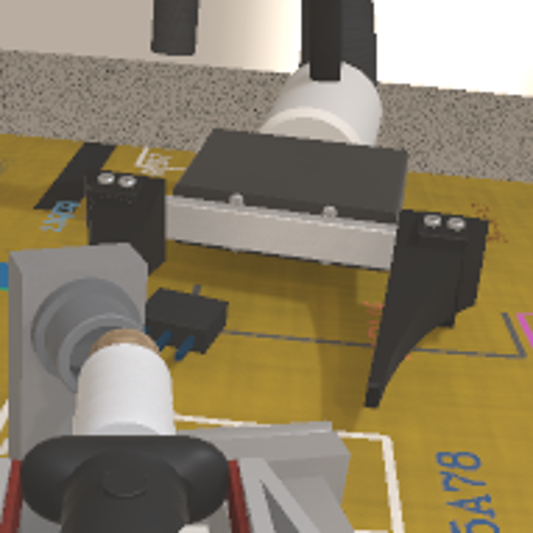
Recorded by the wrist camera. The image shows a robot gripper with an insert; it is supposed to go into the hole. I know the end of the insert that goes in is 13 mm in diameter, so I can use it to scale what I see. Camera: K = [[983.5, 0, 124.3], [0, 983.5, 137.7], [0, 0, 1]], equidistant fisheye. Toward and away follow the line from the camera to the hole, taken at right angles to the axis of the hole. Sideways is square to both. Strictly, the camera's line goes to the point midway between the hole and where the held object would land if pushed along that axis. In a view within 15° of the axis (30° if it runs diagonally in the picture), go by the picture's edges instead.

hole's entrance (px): (104, 358)
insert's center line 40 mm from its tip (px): (124, 489)
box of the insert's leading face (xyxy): [90, 328, 159, 388]
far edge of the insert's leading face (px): (140, 385)
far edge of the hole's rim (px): (120, 382)
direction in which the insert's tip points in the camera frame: [0.00, -0.27, 0.96]
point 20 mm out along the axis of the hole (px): (138, 410)
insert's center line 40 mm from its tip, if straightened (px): (213, 483)
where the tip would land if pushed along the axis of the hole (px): (102, 327)

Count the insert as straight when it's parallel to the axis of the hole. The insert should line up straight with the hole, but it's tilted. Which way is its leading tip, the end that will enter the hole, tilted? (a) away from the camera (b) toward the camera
a

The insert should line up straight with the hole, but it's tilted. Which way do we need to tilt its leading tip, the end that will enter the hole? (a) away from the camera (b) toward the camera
b

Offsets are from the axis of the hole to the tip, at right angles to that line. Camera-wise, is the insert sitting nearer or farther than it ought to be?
nearer
